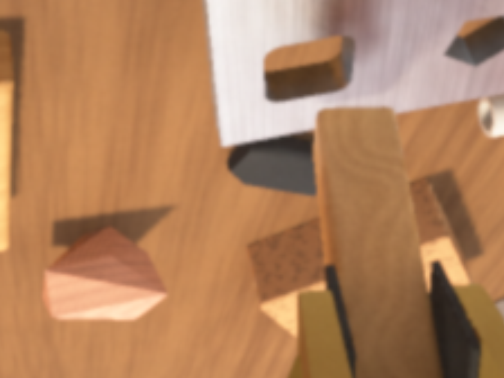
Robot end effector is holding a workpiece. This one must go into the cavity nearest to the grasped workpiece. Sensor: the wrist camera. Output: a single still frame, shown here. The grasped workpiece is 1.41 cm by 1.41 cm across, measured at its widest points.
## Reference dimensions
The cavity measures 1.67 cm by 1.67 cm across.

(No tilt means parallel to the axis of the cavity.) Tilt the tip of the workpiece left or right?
Left

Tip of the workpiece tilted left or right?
Right

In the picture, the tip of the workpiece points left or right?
right

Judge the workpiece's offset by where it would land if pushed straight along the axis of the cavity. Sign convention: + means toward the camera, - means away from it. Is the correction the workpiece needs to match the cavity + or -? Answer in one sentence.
The correction is +.

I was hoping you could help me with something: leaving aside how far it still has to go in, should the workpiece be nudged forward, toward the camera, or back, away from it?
forward

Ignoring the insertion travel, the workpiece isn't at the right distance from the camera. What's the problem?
It's too far from the camera.

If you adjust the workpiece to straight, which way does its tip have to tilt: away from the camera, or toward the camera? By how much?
Toward the camera, 13 degrees

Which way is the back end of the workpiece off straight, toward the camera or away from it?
Toward the camera, by 13°.

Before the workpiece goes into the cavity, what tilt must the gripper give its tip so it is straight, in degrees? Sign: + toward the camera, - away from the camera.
+13°

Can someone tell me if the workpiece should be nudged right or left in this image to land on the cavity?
It should be nudged left.
